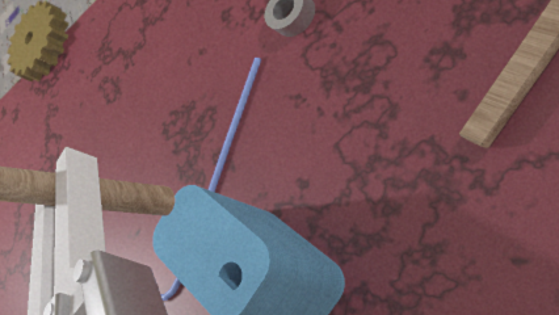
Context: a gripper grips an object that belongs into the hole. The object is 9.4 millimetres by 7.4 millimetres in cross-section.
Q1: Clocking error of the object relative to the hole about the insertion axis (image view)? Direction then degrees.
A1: CW 18.0 deg
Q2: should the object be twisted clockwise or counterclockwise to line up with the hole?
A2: counterclockwise
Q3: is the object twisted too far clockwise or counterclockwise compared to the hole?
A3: clockwise
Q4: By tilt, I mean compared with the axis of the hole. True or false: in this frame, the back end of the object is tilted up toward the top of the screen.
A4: False
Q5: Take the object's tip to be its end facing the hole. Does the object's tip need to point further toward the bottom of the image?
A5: Yes
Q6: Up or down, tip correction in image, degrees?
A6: Down 9.2°
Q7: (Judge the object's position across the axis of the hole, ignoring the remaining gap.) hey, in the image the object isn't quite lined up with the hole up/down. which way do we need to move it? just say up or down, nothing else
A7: down
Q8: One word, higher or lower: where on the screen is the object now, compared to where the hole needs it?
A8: higher
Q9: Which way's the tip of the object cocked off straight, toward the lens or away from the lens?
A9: Toward
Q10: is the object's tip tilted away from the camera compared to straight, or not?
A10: no
